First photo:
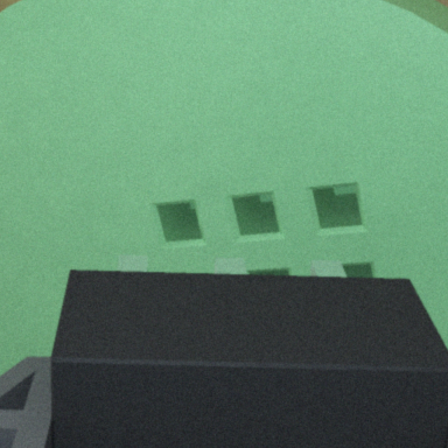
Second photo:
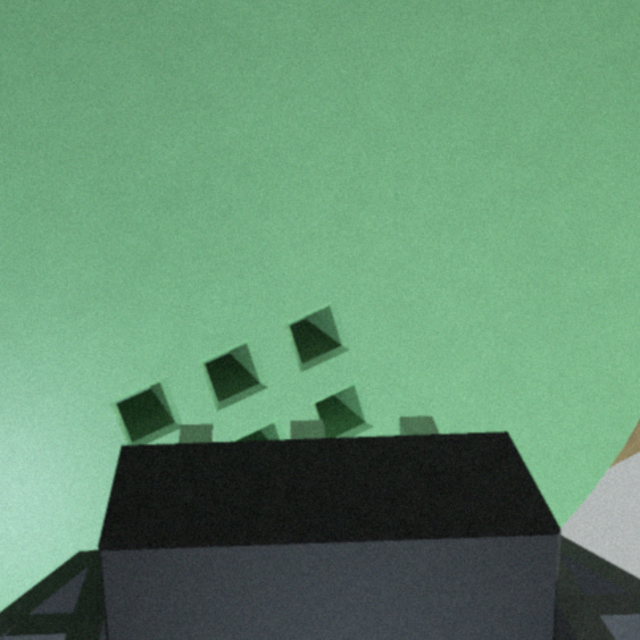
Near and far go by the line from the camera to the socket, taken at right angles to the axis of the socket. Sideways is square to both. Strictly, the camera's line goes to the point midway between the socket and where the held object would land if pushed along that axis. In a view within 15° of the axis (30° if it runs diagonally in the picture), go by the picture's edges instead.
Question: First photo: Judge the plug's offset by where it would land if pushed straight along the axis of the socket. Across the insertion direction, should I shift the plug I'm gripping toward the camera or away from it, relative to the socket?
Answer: I should shift it away from the camera.

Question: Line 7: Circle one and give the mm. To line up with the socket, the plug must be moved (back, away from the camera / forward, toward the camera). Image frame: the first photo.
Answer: Back, away from the camera, 0.7 mm

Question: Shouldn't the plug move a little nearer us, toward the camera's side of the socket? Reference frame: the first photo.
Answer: No

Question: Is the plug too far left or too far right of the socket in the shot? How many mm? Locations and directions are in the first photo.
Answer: Left, 0.6 mm

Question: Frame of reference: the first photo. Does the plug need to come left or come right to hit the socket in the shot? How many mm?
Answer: Right, 0.6 mm

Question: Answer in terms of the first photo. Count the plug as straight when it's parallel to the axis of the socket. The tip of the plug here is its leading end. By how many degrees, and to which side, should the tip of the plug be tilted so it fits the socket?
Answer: 17° to the right

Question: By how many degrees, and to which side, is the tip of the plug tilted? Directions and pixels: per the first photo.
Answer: 17° to the left

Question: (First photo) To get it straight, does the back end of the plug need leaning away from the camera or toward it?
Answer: Away from the camera

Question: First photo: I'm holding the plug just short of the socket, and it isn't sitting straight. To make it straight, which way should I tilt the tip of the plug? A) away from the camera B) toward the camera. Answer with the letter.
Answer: B

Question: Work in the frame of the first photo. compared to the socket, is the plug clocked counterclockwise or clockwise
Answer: clockwise

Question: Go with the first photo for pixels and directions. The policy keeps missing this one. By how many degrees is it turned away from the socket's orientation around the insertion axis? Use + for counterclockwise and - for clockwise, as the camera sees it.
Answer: -16°
